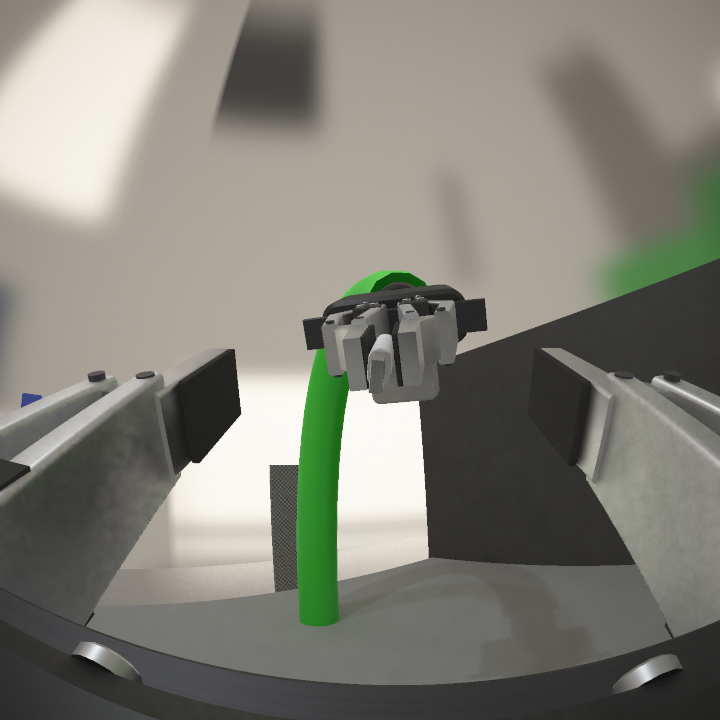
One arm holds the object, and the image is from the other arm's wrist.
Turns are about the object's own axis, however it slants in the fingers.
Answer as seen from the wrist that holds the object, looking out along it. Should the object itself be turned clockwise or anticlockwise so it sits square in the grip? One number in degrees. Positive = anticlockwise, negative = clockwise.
-12.2
